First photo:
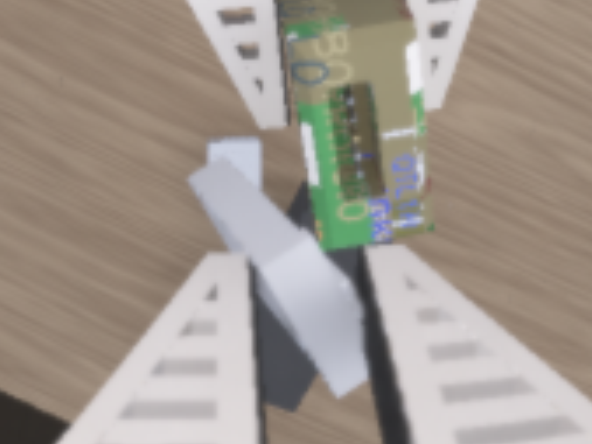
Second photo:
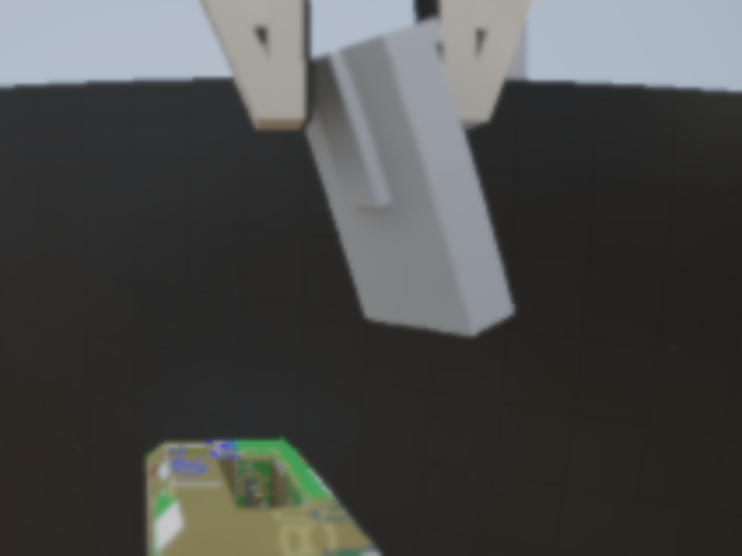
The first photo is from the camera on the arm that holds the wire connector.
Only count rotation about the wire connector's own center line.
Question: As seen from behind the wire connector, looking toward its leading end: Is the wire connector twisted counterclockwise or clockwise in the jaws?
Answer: Counterclockwise
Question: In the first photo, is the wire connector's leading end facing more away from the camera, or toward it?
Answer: Away
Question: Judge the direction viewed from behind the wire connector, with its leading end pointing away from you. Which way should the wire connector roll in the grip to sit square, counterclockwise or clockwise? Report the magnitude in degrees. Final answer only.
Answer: Clockwise, 25°
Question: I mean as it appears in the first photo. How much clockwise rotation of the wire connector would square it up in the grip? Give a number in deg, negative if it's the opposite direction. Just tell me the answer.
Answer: 25
